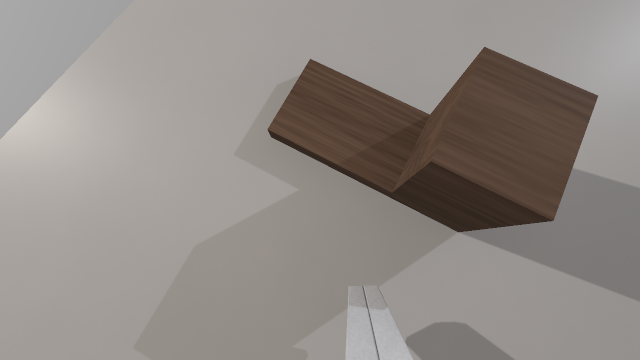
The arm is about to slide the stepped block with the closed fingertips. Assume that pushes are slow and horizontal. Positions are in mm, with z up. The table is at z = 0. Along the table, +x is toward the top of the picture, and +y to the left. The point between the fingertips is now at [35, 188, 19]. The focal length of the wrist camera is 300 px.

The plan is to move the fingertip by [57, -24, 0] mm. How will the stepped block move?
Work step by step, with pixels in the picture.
The push goes from [362, 301] to [415, 156].
In the picture, it goes mostly up.
The center of mass is at [435, 148]. Projected to the push's height, it's at [431, 152].
The push's line passes left of the center of mass.
Pushing up, left of the center of mass, turns it clockwise.
Answer: It slides, and turns clockwise by about 15° (seen from above).

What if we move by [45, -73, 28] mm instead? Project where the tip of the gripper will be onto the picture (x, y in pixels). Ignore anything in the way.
[601, 164]
